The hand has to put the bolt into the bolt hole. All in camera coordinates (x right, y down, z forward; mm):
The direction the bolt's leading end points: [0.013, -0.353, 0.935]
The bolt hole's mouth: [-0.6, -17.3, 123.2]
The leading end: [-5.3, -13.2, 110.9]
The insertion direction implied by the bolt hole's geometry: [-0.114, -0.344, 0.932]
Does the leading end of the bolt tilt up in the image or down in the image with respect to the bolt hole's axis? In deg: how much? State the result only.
0°
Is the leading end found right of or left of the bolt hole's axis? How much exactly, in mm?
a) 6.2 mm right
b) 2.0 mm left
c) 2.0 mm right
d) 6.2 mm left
d
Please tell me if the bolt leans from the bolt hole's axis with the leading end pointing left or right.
right
